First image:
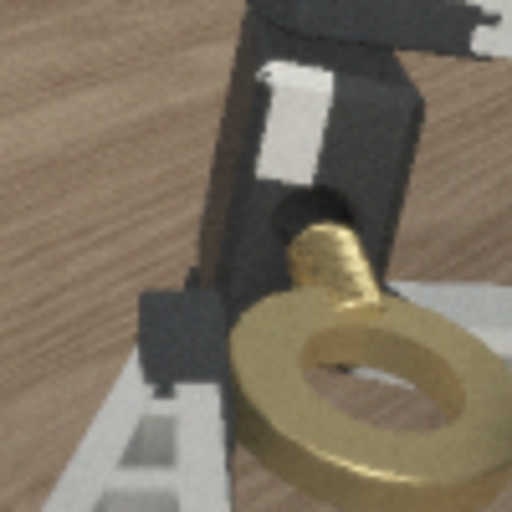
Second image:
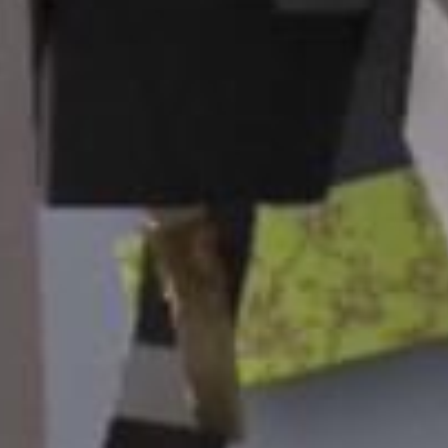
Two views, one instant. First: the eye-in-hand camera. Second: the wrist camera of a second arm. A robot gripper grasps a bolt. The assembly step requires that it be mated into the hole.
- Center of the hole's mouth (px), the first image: [316, 228]
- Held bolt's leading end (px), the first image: [323, 253]
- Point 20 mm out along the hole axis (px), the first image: [332, 287]
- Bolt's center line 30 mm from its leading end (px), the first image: [391, 439]
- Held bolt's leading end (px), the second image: [172, 203]
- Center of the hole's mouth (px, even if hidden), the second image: [179, 155]
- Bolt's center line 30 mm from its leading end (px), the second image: [215, 366]
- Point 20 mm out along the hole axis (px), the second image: [166, 255]
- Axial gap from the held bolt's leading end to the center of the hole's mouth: 9 mm
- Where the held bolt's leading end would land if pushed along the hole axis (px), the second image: [178, 155]
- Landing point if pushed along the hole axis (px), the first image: [316, 227]
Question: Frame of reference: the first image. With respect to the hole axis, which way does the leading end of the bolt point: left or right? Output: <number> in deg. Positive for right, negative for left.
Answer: -3
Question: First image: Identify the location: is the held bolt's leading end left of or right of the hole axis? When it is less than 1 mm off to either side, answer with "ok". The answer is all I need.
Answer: ok
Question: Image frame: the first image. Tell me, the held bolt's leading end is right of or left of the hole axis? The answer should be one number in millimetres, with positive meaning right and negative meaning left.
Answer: 0
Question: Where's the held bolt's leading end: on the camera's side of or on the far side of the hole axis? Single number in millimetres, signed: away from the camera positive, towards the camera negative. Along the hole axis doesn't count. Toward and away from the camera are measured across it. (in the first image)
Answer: 0
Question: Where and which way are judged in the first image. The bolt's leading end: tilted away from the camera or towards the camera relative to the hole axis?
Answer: Towards
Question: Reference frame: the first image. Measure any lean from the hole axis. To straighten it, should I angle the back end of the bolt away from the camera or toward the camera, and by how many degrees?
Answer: Toward the camera, 18 degrees
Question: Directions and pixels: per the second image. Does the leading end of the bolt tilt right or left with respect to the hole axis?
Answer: Left
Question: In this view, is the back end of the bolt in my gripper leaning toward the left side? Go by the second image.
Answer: No
